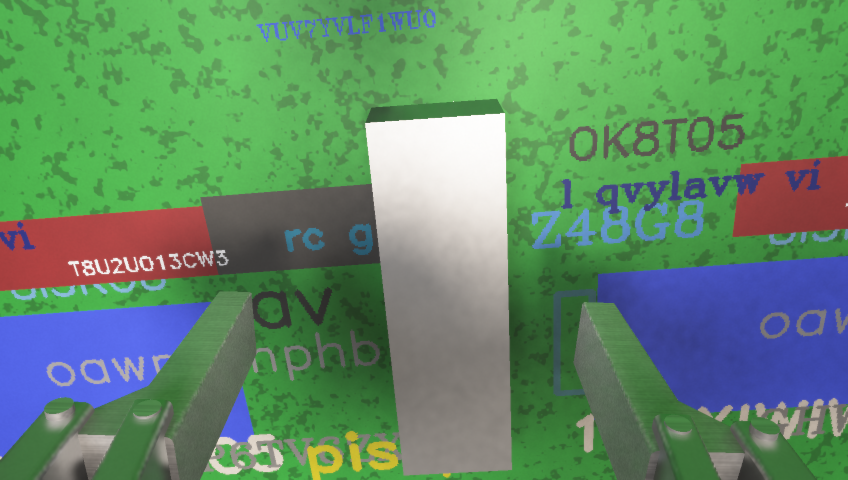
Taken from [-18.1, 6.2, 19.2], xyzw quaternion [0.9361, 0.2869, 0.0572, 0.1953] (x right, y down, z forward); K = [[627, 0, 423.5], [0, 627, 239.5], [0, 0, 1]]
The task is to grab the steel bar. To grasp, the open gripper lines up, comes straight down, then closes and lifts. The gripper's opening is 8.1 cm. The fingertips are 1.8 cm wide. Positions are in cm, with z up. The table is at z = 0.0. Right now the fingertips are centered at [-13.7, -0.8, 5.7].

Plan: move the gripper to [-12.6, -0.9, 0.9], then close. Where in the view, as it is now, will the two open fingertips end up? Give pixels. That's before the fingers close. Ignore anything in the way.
[320, 267] and [570, 275]

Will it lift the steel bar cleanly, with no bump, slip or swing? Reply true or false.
true
